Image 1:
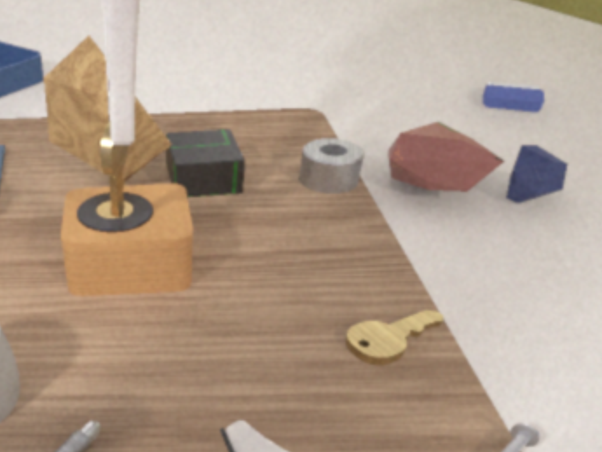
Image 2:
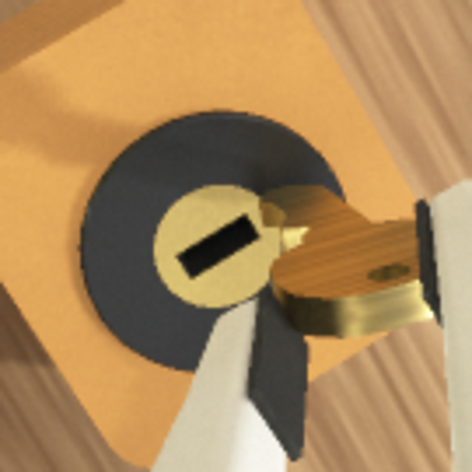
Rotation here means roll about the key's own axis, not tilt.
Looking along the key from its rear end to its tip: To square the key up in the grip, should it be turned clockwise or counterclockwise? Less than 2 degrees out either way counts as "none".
counterclockwise
